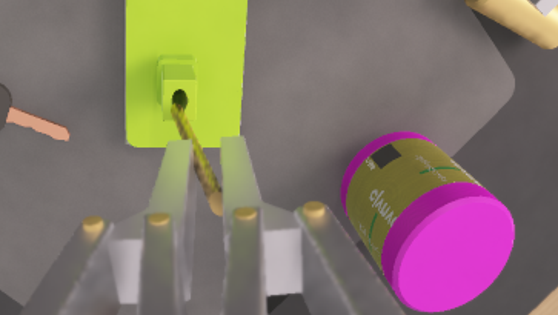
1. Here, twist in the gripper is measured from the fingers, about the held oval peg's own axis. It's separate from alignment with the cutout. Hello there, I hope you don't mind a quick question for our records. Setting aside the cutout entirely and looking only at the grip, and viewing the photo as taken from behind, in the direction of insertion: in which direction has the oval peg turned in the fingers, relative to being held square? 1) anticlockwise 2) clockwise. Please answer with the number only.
1
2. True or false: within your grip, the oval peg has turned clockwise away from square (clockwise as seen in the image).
False
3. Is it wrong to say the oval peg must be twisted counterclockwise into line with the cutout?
Yes
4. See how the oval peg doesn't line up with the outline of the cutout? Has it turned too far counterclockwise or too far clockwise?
counterclockwise
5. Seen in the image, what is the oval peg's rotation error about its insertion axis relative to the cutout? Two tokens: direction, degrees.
anticlockwise 20
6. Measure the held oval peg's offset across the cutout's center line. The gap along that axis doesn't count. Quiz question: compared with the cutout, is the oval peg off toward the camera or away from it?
Away from it
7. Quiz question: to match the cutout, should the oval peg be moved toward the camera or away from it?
Toward it
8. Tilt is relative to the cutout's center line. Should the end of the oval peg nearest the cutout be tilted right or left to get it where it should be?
right
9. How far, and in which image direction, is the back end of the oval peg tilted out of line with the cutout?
7° to the right
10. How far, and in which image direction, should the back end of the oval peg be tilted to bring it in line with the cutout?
7° to the left
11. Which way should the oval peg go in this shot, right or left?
It should go right.
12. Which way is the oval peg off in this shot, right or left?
It's off to the left.
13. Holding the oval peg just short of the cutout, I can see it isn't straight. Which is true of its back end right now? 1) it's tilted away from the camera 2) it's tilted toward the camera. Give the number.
1
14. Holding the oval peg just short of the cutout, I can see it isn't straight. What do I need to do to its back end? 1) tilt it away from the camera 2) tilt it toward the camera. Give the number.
2
